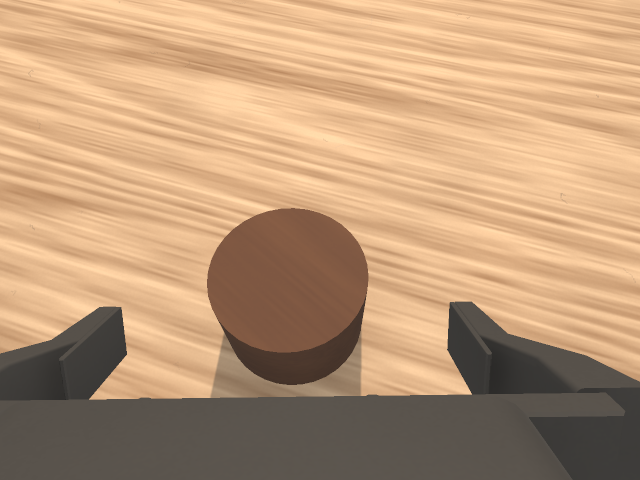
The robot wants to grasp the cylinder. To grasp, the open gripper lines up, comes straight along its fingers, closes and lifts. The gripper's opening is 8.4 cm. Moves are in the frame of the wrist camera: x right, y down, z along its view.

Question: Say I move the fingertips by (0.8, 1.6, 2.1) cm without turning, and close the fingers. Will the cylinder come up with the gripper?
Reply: No

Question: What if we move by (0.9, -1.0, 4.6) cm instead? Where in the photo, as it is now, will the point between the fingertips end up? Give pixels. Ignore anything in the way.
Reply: (321, 276)

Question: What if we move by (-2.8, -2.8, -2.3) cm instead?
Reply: (146, 217)
